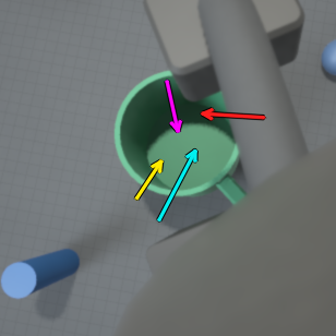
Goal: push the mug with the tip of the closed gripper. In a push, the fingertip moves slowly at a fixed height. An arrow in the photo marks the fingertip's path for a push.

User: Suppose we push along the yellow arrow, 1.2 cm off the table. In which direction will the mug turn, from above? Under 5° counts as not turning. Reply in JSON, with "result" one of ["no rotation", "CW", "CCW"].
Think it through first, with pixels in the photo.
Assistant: The push goes from (136, 198) to (160, 161).
In the photo, it goes mostly up.
The center of mass is at (192, 147). Projected to the push's height, it's at (194, 151).
The push's line passes left of the center of mass.
Pushing up, left of the center of mass, turns it clockwise.
Answer: {"result": "CW"}
